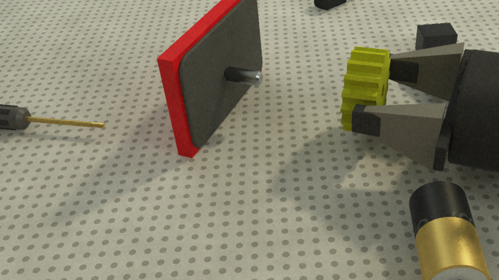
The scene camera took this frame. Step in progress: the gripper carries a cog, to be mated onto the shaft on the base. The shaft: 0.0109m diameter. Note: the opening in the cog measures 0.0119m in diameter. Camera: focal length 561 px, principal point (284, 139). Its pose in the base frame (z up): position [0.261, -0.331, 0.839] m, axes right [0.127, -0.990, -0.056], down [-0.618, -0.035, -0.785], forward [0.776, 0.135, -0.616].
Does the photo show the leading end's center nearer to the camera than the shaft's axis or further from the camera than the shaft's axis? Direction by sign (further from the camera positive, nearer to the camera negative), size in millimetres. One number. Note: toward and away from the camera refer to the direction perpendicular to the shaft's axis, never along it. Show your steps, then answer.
Leading end at (350, 88), shaft at (260, 78)
Gap along the axis ≈ 66.4 mm
Pushed straight on, it lands at (262, 74)
Its miss has a component of 1.3 px further from the camera
Scale that way ≈ 0.52 px/mm
Offset = 1.3 / 0.52 = 2.5 mm
So: 2.5
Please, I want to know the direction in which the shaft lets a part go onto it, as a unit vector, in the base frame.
[0.25, 0.97, 0.00]
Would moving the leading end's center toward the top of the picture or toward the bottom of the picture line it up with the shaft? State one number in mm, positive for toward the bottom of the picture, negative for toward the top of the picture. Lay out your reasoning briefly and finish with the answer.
Leading end at (350, 88), shaft at (260, 78)
Gap along the axis ≈ 66.4 mm
Pushed straight on, it lands at (262, 74)
Its miss has a component of 4.7 px toward the top of the picture
Scale that way ≈ 1.37 px/mm
Offset = 4.7 / 1.37 = 3.4 mm
So: 3.4
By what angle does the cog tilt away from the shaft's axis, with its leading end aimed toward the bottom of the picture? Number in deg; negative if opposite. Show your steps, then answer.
Leading end at (350, 88)
20 mm back along its center line: (378, 92)
If it were straight, that would be at (378, 93)
The difference has a component of 1.1 px toward the top of the picture
At about 1.47 px/mm, that's 1.1 / 1.47 = 0.7 mm
Its tail end leans asin(0.7 / 20) = 2° that way, so its leading end points toward the bottom of the picture
So: 2
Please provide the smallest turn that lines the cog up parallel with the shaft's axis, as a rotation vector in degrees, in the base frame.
[0, 0, -4]
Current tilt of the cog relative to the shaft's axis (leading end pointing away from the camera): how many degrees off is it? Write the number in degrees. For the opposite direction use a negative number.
-3
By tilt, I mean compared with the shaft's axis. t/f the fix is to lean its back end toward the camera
true
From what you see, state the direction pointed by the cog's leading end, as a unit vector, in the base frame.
[0.18, 0.98, 0.00]
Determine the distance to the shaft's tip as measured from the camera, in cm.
41.2 cm
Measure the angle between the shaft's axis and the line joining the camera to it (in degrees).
68°
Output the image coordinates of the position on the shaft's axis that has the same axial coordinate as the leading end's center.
(348, 93)
